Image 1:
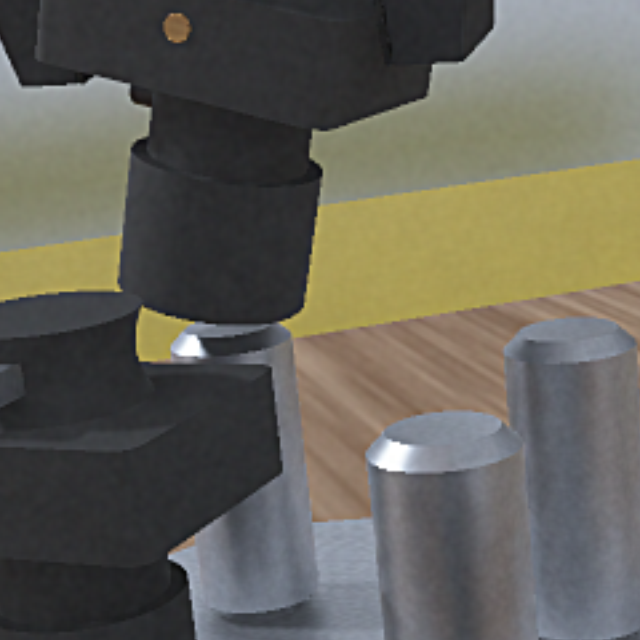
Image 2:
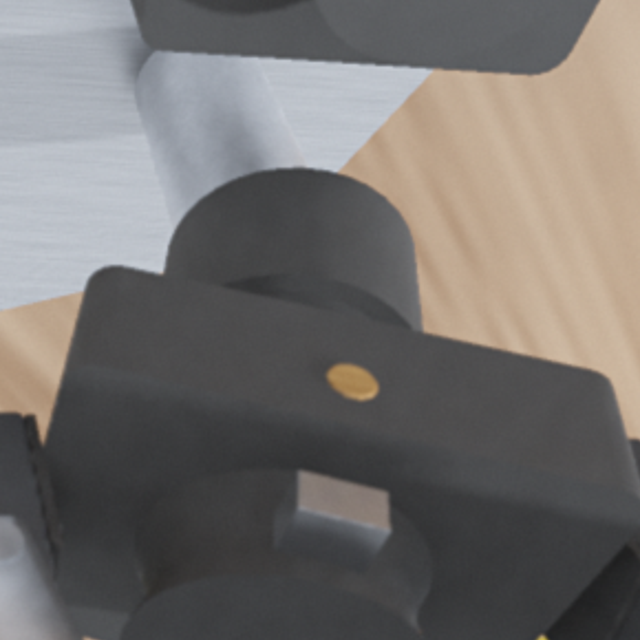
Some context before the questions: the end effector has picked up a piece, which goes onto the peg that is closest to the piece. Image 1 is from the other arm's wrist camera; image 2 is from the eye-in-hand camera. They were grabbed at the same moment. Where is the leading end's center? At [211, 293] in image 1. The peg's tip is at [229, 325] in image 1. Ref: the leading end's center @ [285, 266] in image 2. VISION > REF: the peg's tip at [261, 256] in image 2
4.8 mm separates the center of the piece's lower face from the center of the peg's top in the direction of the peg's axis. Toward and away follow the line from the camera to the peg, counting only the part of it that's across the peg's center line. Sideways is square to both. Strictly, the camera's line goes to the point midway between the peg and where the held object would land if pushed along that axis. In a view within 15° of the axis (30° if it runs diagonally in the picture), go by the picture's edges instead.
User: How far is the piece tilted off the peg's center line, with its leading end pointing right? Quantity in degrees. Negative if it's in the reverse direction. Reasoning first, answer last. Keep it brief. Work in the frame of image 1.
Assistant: Leading end at [211, 293]
30 mm back along its center line: [239, 57]
If it were straight, that would be at [182, 52]
The difference has a component of 56.0 px right
At about 8.27 px/mm, that's 56.0 / 8.27 = 6.8 mm
Its back end leans asin(6.8 / 30) = 13° that way, so its leading end points left
Answer: -13
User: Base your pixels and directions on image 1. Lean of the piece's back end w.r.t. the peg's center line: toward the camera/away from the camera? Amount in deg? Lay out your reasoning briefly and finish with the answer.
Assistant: If it were straight, the piece would be seen about 78° from end-on
It's seen about 71° from end-on
Its back end leans 78 - 71 = 7° toward the camera, so its leading end points away from the camera
Answer: Toward, 7°
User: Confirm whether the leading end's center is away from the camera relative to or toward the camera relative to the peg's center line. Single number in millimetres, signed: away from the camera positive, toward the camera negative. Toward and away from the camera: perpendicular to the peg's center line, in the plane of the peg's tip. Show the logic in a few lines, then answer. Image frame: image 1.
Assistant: Image 1: leading end at [211, 293], peg at [229, 325]
Image 2: leading end at [285, 266], peg at [261, 256]
Let g be the gap along the axis, d the offset away from image 1's camera, and s the offset to the right in image 1
s ≈ -1.7 mm
In image 1 it looks 4.3 mm out along the axis: 0.98 g + 0.22 d = 4.3
In image 2 it looks 1.8 mm out along the axis: 0.66 g + 0.75 d - 0.03 s = 1.8
Solving: g = 4.8 mm, d = -1.9 mm
Answer: -1.9
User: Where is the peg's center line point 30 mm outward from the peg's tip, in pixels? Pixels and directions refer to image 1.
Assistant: [200, 89]
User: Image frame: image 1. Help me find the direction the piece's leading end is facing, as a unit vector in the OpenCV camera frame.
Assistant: [-0.15, 0.92, 0.36]
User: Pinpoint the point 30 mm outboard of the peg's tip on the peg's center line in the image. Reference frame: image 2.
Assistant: [341, 466]
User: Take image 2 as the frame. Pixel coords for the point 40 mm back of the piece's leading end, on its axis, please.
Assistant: [275, 570]
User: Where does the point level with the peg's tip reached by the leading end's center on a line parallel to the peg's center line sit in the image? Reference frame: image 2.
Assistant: [274, 238]
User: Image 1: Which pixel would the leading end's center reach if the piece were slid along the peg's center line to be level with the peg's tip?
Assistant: [216, 330]
